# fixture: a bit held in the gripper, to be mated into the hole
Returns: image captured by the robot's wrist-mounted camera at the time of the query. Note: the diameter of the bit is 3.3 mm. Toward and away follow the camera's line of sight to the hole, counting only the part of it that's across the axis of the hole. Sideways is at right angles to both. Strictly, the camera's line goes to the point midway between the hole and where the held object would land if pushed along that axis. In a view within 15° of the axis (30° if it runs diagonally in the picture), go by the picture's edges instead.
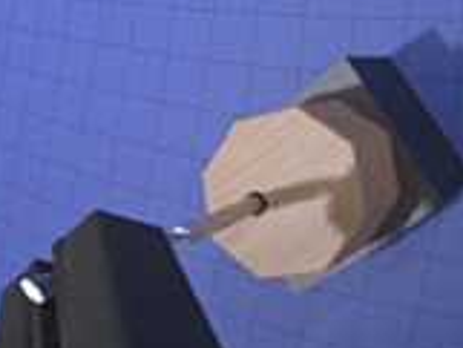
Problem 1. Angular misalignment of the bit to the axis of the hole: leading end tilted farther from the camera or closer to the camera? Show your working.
If it were straight, the bit would be seen about 31° from end-on
It's seen about 28° from end-on
Its back end leans 31 - 28 = 3° closer to the camera, so its leading end points farther from the camera
=> farther
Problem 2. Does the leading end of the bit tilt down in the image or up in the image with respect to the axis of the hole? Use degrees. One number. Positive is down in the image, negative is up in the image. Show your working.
Leading end at (254, 204)
50 mm back along its center line: (60, 282)
If it were straight, that would be at (36, 257)
The difference has a component of 27.7 px down in the image
At about 8.16 px/mm, that's 27.7 / 8.16 = 3.4 mm
Its back end leans asin(3.4 / 50) = 4° that way, so its leading end points up in the image
=> -4
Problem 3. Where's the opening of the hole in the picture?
(255, 204)
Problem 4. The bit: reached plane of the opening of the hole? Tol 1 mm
yes
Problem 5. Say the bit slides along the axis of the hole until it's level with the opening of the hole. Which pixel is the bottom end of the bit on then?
(255, 204)
